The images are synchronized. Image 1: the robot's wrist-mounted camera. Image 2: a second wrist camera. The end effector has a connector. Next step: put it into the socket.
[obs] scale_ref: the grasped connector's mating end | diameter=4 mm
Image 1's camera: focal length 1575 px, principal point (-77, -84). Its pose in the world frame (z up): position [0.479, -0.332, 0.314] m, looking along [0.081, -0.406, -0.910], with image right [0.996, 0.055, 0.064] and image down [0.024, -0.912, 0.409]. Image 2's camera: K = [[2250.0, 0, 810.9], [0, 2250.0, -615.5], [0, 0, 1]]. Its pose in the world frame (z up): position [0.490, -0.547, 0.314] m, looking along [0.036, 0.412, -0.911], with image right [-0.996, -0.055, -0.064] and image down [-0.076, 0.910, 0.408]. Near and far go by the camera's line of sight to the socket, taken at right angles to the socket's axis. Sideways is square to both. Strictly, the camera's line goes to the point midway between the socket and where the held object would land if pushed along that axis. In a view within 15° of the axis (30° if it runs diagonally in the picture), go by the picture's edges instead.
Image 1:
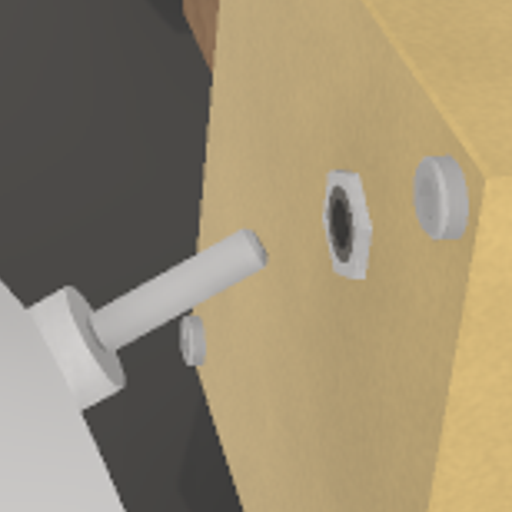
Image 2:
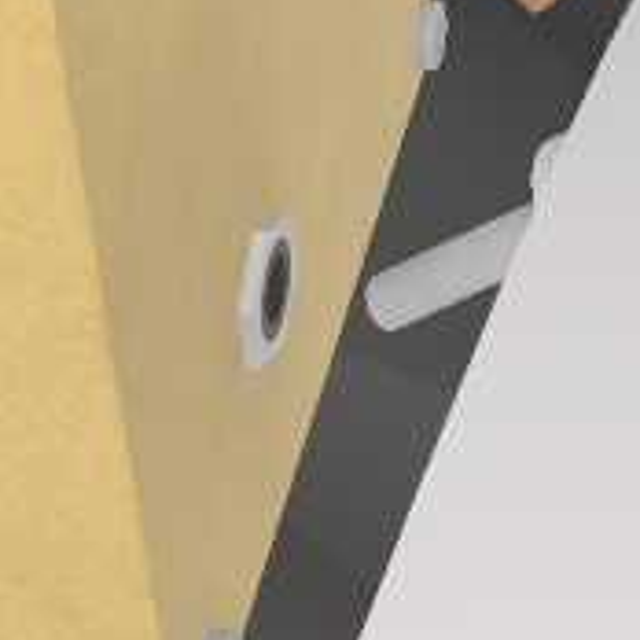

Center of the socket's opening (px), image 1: (340, 223)
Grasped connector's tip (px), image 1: (260, 244)
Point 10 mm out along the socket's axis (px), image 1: (236, 227)
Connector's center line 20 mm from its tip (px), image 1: (77, 346)
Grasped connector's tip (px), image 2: (377, 305)
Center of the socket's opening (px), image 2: (275, 289)
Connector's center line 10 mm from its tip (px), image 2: (487, 254)
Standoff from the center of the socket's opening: 8 mm
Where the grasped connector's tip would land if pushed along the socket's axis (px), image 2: (268, 300)
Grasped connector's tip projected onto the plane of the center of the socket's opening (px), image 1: (345, 241)

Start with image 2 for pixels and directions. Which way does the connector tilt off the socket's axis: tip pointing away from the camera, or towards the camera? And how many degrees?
Away, 25.7°

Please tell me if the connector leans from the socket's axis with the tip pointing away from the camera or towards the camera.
Away

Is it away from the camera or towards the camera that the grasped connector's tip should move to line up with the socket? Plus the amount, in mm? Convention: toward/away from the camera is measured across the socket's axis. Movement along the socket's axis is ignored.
Away, 2 mm

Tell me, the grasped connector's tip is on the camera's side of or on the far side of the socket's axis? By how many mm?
Camera's side, 2 mm

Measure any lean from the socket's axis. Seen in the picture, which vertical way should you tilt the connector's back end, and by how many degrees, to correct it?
Down, 21.9°

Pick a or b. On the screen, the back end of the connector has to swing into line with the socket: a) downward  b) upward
a

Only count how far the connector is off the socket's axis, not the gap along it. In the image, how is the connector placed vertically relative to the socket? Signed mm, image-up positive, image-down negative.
-1 mm
